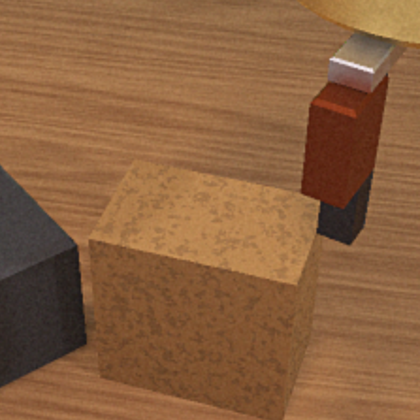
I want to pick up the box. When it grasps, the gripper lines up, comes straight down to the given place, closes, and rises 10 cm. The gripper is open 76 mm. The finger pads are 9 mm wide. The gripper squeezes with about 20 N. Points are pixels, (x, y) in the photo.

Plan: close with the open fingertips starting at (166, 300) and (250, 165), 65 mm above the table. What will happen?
It's held firmly, and lifts cleanly.
